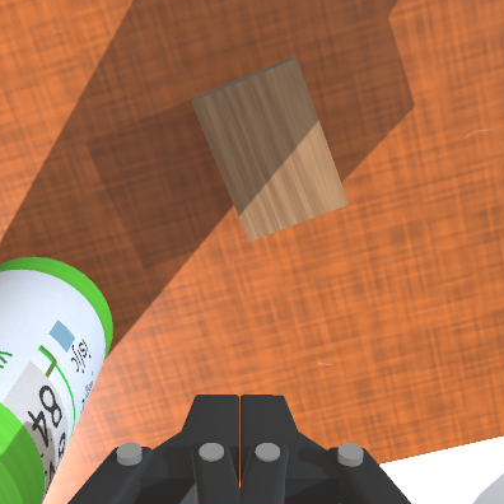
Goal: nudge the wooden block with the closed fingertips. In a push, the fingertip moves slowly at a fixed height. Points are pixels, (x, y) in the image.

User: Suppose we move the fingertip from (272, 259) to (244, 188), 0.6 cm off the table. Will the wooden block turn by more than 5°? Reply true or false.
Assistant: true
